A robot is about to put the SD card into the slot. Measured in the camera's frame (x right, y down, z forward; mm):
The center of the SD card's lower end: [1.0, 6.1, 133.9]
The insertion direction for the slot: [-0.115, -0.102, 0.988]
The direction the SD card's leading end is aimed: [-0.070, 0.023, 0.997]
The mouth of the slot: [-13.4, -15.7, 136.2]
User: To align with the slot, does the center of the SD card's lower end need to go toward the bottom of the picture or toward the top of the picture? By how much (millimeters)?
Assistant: up, 21.4 mm

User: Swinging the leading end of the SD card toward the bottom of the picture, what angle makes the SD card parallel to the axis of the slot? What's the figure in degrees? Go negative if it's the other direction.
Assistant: -7

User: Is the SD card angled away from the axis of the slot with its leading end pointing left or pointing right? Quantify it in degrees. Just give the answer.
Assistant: right, 3°

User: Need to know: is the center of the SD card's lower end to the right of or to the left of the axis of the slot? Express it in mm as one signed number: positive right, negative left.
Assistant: 13.8
